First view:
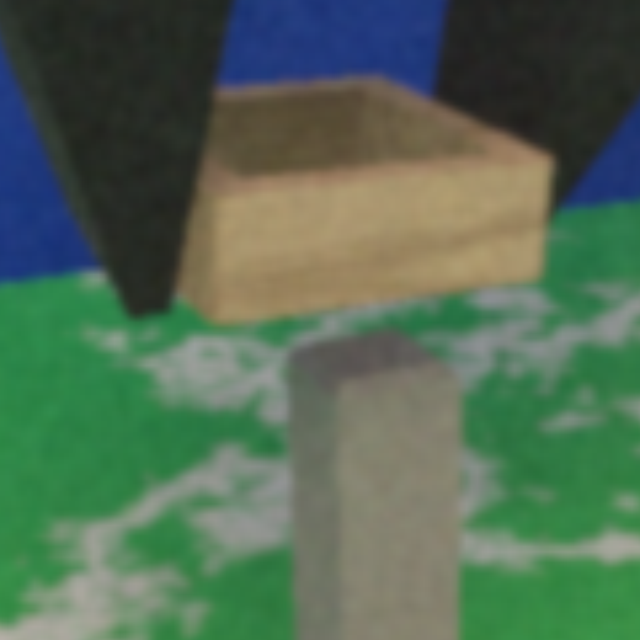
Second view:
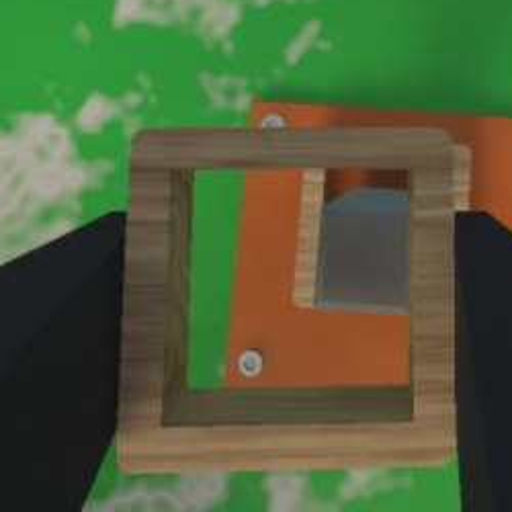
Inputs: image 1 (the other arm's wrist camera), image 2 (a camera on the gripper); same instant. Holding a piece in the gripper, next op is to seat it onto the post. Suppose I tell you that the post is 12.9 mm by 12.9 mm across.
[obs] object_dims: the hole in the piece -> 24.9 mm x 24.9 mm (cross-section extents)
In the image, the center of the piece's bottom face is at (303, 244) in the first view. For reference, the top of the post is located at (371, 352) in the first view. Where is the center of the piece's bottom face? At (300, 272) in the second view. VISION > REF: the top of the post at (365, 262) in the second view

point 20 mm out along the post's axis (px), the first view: (365, 154)

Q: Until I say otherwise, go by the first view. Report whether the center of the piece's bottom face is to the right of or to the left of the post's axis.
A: left

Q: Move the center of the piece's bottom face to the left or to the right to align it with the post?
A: right
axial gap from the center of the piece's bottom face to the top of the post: 12.2 mm

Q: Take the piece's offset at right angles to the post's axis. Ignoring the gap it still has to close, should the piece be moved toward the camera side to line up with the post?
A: No

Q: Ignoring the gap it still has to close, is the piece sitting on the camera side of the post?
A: Yes
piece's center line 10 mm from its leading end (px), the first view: (307, 142)
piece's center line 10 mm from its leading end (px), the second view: (292, 291)

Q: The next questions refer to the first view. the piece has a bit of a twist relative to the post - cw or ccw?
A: ccw

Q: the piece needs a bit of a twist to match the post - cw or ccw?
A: cw
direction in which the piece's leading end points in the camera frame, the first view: [-0.01, 0.94, 0.34]
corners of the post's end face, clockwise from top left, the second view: (328, 218), (407, 224), (402, 307), (322, 301)
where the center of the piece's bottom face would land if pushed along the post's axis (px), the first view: (308, 364)
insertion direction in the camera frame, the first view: [0.07, 0.94, 0.33]
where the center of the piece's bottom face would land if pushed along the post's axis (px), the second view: (314, 258)

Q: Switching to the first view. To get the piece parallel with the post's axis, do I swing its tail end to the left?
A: yes
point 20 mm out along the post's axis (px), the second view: (352, 289)

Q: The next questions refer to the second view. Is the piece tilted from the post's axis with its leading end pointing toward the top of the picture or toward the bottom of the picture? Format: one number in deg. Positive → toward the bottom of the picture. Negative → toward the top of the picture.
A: -2

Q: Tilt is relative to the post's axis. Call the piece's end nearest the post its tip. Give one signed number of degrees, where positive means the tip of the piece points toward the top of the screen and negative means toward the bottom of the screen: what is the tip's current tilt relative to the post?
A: 2
